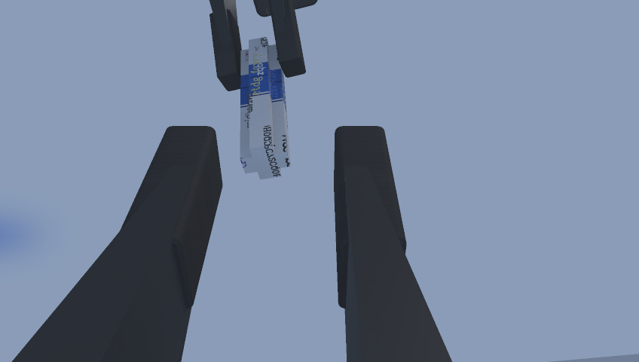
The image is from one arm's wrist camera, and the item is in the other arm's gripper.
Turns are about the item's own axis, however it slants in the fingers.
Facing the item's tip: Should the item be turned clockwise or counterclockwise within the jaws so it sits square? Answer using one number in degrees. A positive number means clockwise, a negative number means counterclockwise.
-4
